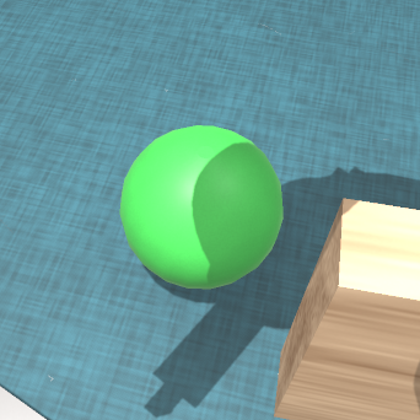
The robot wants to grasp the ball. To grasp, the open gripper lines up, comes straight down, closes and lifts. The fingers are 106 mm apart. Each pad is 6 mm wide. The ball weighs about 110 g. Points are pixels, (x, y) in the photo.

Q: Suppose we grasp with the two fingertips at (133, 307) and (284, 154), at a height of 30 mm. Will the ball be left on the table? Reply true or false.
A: false
